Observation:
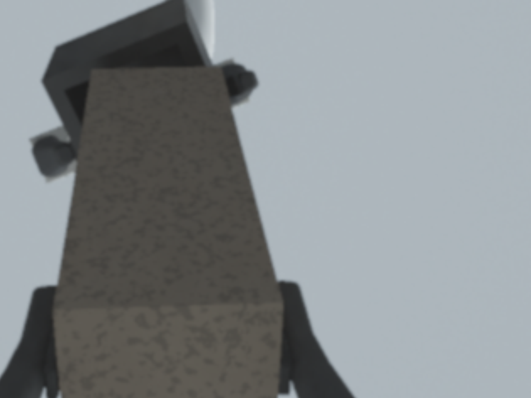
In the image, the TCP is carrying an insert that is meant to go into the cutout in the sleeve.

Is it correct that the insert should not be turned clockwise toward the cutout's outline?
Yes
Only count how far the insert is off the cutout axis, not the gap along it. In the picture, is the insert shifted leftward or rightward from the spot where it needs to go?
It's shifted rightward.
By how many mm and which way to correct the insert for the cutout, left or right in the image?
4 mm left
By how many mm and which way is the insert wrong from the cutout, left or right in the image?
4 mm right
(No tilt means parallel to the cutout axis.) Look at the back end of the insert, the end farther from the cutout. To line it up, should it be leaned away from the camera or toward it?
Toward it
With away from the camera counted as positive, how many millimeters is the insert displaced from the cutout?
-2 mm
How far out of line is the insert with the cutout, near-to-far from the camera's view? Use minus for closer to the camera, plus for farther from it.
-2 mm
